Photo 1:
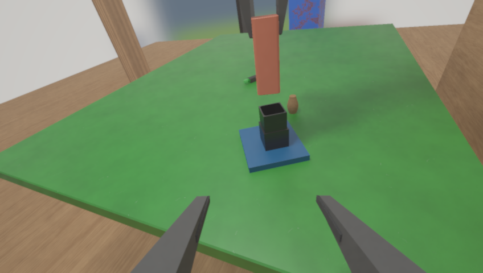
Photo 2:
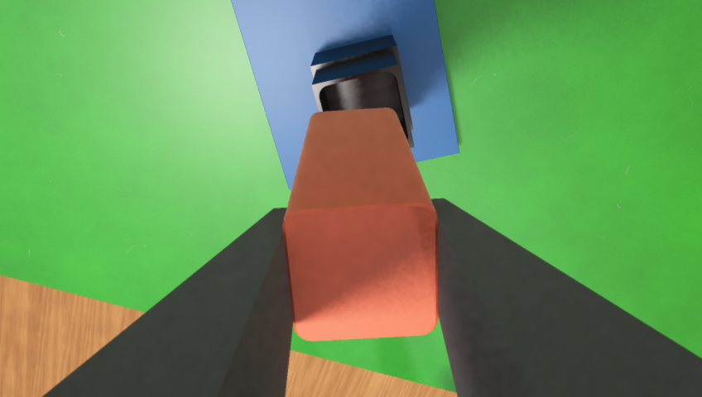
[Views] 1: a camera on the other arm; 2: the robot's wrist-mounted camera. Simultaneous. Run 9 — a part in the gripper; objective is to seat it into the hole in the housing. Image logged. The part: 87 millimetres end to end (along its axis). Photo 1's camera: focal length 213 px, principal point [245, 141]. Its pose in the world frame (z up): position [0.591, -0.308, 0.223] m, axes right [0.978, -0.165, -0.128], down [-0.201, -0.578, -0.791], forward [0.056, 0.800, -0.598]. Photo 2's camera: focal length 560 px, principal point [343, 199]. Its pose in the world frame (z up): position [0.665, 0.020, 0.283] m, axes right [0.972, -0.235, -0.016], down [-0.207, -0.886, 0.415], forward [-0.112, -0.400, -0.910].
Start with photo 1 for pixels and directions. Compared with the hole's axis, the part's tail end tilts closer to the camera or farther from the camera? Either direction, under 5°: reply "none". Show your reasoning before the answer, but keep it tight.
If it were straight, the part would be seen about 66° from end-on
It's seen about 69° from end-on
Its tail end leans 69 - 66 = 3° farther from the camera, so its tip points closer to the camera
Final answer: none
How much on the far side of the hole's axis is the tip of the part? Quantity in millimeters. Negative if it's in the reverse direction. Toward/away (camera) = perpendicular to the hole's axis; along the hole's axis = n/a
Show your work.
Photo 1: tip at [268, 90], hole at [272, 109]
Photo 2: tip at [355, 152], hole at [364, 116]
Let g be the gap along the axis, d the offset away from photo 1's camera, and s the offset to the right in photo 1
s ≈ -3.6 mm
In photo 1 it looks 25.1 mm out along the axis: 0.88 g + 0.48 d = 25.1
In photo 2 it looks 11.7 mm out along the axis: 0.28 g - 0.96 d + 0.06 s = 11.7
Solving: g = 30.4 mm, d = -3.5 mm
Final answer: -3.5
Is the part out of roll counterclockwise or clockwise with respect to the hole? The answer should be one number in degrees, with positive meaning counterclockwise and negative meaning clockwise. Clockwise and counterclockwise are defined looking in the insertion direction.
-10
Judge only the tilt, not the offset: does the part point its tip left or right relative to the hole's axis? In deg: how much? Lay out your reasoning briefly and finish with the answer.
Tip at [268, 90]
50 mm back along its center line: [266, 51]
If it were straight, that would be at [265, 52]
The difference has a component of 0.6 px right
At about 0.83 px/mm, that's 0.6 / 0.83 = 0.7 mm
Its tail end leans asin(0.7 / 50) = 1° that way, so its tip points left
Final answer: 1° left
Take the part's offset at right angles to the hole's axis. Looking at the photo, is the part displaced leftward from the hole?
Yes
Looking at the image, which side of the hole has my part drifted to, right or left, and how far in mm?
Left, 3.6 mm
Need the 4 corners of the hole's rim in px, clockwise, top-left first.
[259, 106], [279, 102], [285, 111], [264, 116]
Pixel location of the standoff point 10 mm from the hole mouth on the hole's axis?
[271, 102]
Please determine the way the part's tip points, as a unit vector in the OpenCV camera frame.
[0.11, 0.83, 0.55]
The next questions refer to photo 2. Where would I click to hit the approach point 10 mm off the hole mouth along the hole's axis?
[364, 124]
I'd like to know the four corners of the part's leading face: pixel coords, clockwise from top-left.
[310, 113], [395, 108], [397, 188], [317, 193]
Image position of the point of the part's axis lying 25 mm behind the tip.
[356, 175]
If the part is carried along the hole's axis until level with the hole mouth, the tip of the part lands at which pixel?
[354, 125]
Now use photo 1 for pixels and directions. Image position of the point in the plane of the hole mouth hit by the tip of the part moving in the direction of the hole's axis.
[269, 110]
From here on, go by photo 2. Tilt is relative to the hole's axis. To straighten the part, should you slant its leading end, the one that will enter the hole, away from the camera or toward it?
toward
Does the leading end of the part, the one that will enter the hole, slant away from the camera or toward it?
away
